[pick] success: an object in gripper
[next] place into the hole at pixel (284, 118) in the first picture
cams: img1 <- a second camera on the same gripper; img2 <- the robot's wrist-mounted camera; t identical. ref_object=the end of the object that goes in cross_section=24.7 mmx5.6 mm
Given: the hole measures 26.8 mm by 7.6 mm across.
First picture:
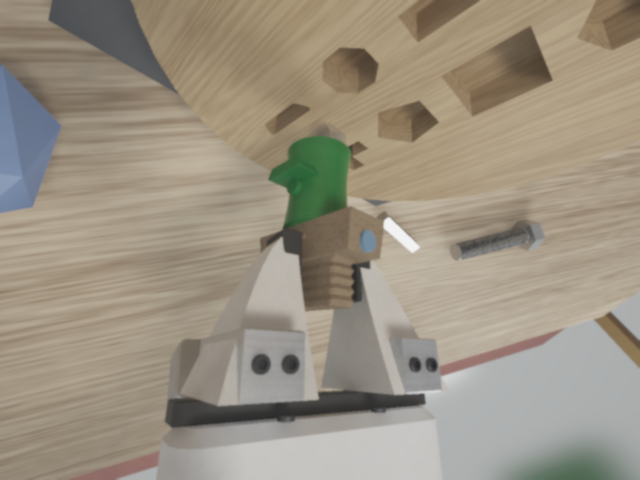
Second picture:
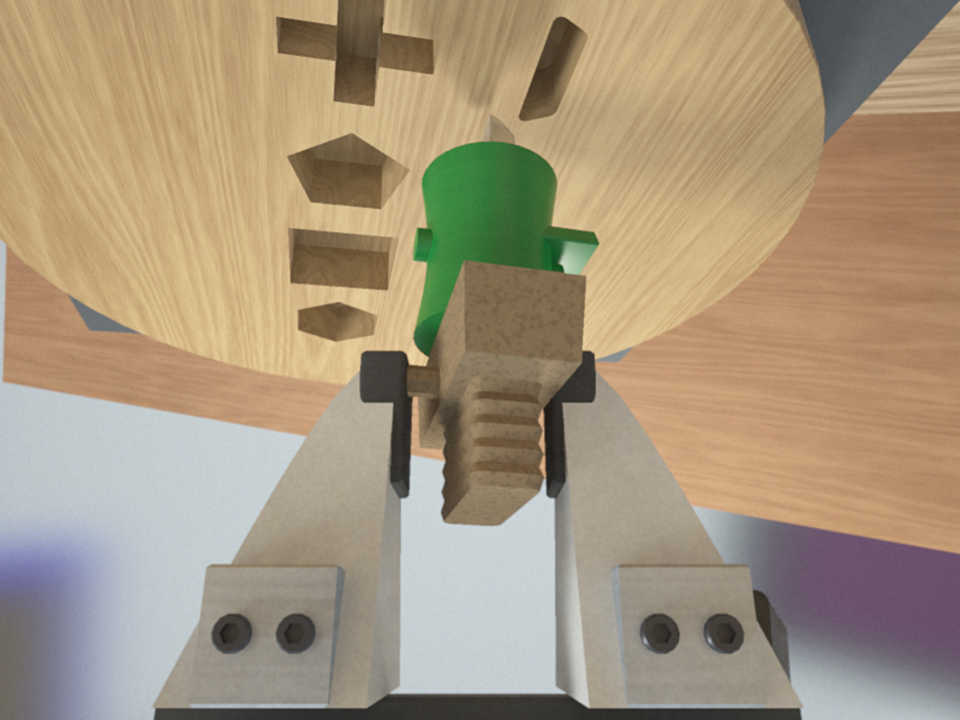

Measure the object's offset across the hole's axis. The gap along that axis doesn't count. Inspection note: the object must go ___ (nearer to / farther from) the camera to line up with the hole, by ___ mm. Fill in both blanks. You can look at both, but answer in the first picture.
Farther from, 3.6 mm

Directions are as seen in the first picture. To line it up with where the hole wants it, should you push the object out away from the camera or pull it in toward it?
Push out

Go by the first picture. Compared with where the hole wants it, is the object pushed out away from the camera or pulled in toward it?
Pulled in

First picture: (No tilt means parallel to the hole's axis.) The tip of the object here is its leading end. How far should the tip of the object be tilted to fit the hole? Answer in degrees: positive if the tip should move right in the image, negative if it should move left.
+2°

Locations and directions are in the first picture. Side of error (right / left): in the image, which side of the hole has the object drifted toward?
Right

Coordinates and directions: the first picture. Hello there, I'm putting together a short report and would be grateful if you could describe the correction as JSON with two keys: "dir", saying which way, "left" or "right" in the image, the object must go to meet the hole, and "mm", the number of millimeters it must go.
{"dir": "left", "mm": 15.7}
